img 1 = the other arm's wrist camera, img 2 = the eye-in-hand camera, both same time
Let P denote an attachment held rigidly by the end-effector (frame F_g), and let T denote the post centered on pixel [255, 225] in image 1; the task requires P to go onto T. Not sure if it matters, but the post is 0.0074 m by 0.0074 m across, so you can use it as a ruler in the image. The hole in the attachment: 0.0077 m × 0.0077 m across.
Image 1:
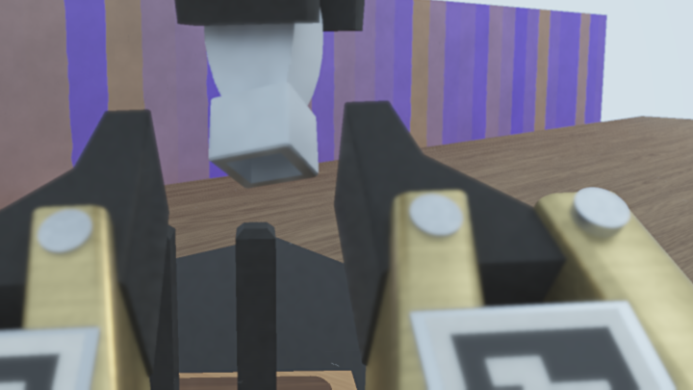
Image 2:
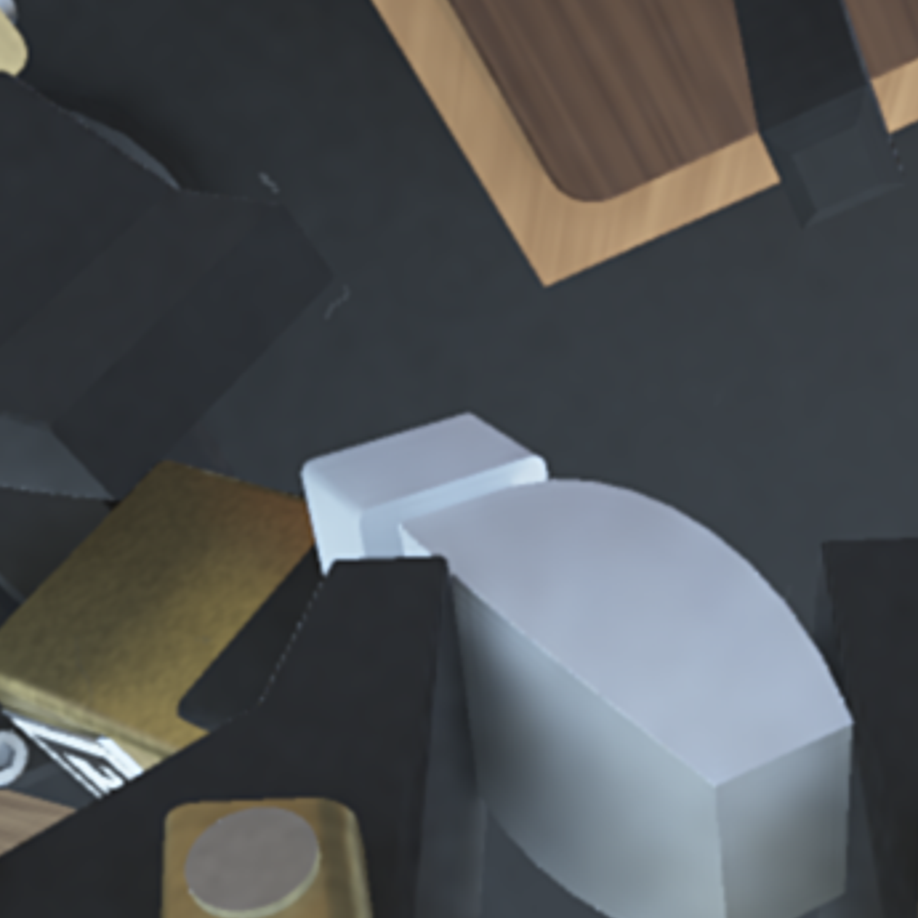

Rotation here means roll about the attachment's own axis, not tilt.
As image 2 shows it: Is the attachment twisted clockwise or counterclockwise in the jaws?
Counterclockwise
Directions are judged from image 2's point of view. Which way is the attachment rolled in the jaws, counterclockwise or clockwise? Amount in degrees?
Counterclockwise, 4°
